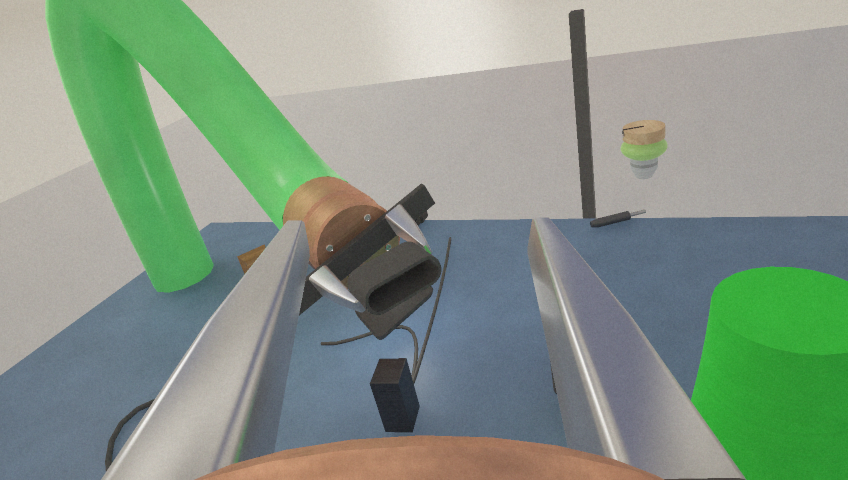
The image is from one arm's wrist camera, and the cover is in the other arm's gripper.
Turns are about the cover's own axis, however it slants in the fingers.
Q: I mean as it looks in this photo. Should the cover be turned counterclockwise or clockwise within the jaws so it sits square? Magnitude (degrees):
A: 12.1 degrees counterclockwise
